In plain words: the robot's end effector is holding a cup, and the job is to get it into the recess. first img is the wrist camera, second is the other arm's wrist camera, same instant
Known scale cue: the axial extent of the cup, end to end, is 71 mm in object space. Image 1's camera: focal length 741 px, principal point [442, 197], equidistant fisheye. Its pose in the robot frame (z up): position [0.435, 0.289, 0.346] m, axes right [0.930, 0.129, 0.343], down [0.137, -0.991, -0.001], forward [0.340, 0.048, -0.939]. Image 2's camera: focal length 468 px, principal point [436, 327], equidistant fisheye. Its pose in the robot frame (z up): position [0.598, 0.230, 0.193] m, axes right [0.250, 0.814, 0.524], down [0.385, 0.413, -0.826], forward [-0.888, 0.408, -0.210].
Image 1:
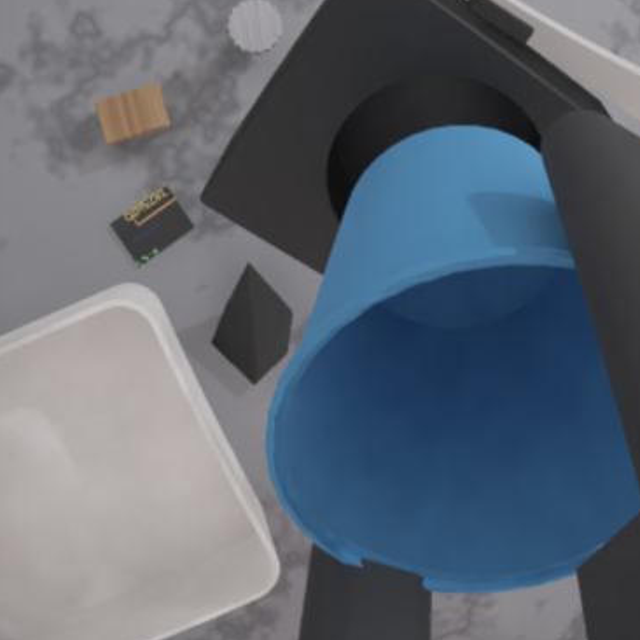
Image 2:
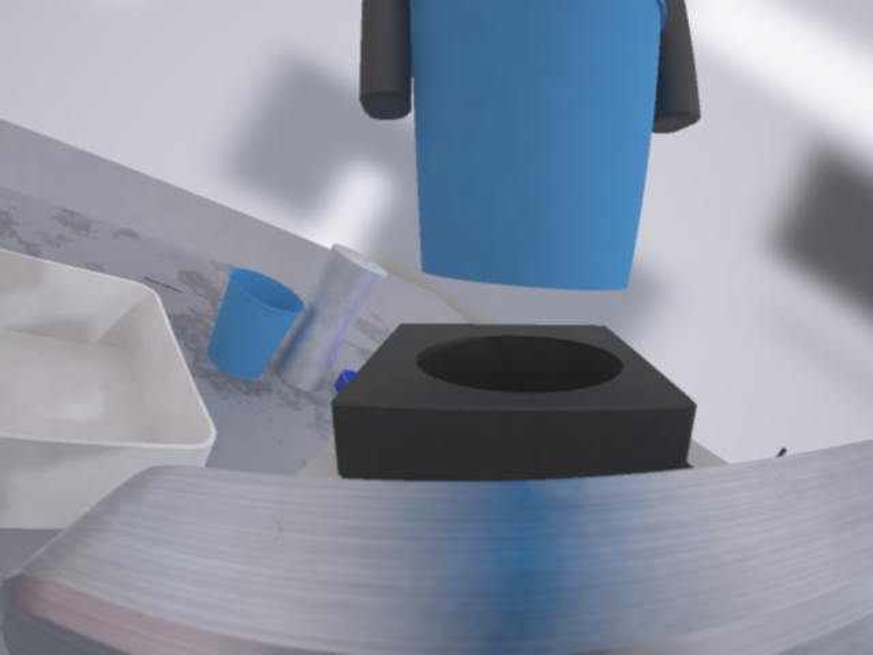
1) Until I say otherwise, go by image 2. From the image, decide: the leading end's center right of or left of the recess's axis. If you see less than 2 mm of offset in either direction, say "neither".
neither
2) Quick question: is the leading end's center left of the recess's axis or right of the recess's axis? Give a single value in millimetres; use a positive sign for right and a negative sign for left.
0.8
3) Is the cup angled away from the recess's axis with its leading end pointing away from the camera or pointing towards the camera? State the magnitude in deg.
towards, 1°
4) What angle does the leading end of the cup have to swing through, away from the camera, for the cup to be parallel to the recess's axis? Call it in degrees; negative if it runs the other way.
1
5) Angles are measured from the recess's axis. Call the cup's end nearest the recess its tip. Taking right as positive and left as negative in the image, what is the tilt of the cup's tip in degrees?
-3°
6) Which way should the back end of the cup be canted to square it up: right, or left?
It should be canted left.
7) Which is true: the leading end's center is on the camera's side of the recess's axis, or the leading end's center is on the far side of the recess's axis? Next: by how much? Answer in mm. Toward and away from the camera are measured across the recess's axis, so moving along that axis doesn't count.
camera's side, 4.5 mm
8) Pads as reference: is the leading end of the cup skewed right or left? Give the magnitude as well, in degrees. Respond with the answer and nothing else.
left, 3°
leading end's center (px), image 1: [458, 234]
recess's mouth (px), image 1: [437, 180]
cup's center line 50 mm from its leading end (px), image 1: [485, 371]
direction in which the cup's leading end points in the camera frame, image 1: [-0.07, -0.42, 0.91]
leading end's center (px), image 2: [524, 276]
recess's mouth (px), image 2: [519, 358]
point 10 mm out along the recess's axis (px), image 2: [520, 321]
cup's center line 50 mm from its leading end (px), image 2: [534, 82]
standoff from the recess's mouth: 22.5 mm
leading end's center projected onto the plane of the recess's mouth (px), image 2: [522, 362]
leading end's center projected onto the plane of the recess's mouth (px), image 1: [453, 189]
